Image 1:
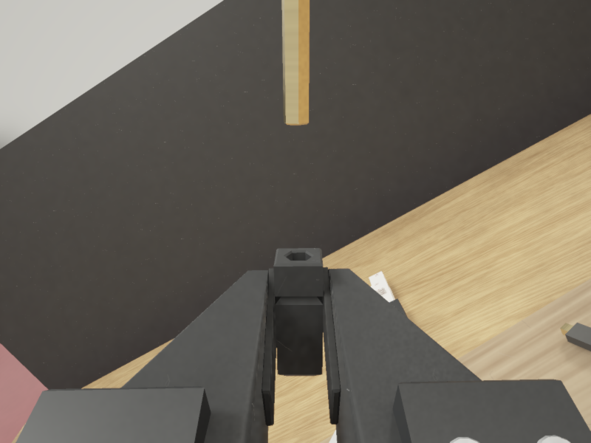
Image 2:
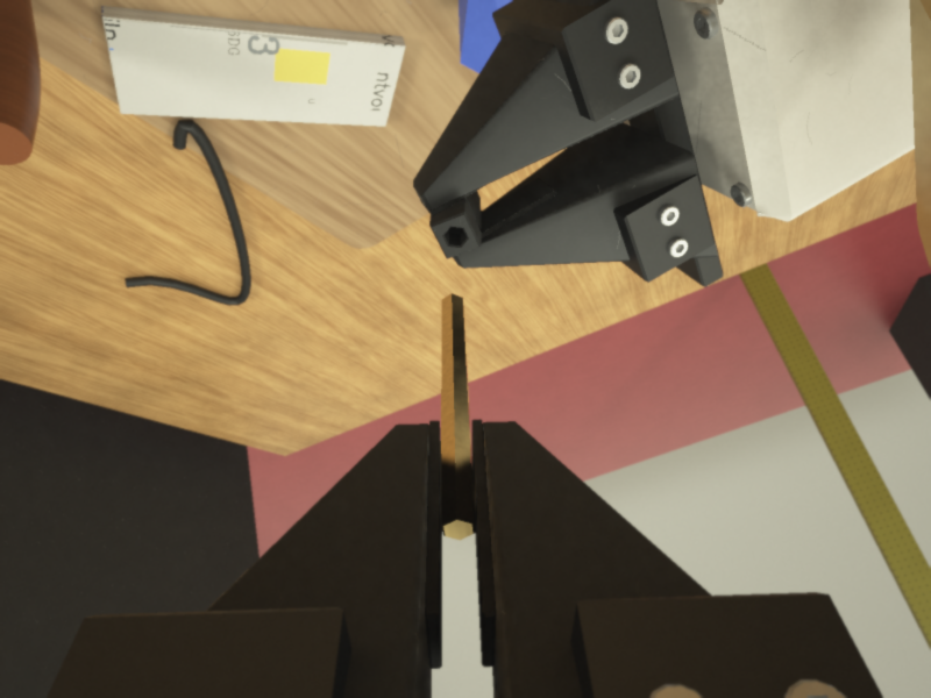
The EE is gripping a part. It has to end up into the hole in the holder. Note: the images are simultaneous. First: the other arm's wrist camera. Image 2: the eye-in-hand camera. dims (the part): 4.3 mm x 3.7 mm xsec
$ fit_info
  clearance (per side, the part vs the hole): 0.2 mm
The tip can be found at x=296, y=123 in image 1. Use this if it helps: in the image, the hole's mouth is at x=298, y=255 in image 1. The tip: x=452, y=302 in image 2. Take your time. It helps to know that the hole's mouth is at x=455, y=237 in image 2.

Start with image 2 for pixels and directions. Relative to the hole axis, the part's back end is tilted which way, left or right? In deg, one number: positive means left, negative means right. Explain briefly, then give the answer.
Tip at x=452, y=302
30 mm back along its center line: x=455, y=424
If it were straight, that would be at x=446, y=428
The difference has a component of 8.7 px right
At about 7.41 px/mm, that's 8.7 / 7.41 = 1.2 mm
Its back end leans asin(1.2 / 30) = 2° that way, so its tip points left
Final answer: -2
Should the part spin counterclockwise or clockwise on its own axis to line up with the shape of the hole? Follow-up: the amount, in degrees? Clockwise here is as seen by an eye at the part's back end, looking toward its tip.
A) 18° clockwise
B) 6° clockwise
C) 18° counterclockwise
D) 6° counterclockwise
C
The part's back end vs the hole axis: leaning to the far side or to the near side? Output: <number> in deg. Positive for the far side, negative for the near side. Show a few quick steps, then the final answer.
Tip at x=452, y=302
30 mm back along its center line: x=455, y=424
If it were straight, that would be at x=446, y=428
The difference has a component of 5.1 px to the near side
At about 5.23 px/mm, that's 5.1 / 5.23 = 1.0 mm
Its back end leans asin(1.0 / 30) = 2° that way, so its tip points to the far side
Final answer: -2
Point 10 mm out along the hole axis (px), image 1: x=297, y=201
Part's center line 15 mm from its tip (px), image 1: x=295, y=20
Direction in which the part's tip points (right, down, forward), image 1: [0.00, 0.94, 0.35]
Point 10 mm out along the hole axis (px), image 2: x=454, y=263
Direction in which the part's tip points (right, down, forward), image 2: [-0.03, -0.60, 0.80]
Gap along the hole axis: 22.9 mm
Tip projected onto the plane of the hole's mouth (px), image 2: x=456, y=237
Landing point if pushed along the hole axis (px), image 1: x=297, y=255
